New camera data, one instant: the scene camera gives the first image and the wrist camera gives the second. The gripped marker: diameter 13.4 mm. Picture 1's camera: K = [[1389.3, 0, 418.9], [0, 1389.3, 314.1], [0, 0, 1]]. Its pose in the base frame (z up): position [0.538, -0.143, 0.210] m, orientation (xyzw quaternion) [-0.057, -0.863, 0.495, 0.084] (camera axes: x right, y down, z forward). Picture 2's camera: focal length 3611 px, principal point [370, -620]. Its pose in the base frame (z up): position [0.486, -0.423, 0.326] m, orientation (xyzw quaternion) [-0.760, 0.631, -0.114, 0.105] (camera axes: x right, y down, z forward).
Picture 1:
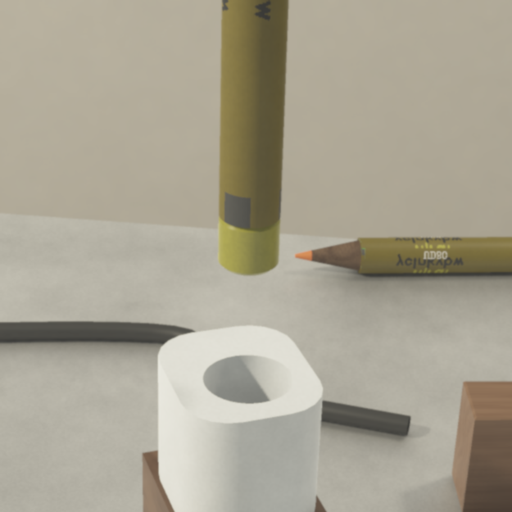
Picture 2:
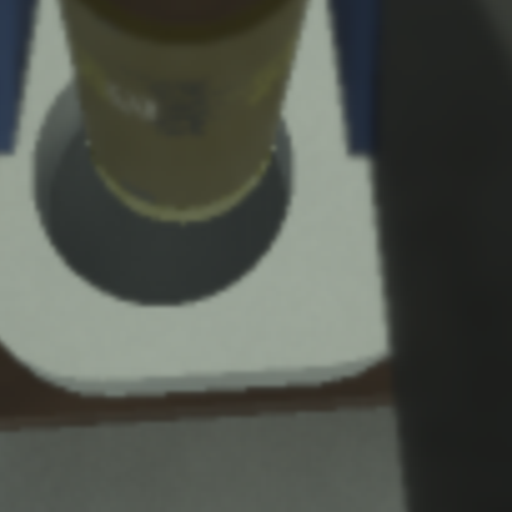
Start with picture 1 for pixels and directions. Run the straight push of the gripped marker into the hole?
Yes. It's lined up and straight, so push it straight in.
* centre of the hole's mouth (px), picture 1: [248, 378]
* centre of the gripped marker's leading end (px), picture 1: [248, 263]
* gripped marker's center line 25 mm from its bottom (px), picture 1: [251, 159]
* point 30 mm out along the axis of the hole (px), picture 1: [252, 264]
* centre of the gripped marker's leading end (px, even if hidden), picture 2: [181, 127]
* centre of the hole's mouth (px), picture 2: [163, 171]
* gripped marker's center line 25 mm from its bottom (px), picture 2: [182, 85]
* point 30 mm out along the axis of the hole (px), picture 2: [157, 131]
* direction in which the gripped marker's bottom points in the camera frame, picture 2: [-0.05, 0.31, 0.95]
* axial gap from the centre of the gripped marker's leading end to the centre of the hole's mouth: 29.2 mm
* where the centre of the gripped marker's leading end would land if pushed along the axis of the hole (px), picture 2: [184, 167]
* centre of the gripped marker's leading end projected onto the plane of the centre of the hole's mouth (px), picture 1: [244, 375]

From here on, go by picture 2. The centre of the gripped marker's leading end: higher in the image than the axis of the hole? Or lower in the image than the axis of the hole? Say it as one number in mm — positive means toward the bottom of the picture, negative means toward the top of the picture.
-0.4
